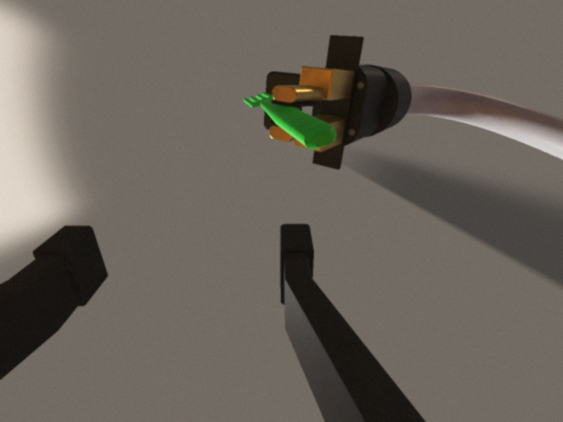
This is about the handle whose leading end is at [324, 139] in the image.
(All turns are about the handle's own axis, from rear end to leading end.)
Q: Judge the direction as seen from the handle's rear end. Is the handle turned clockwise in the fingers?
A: Yes
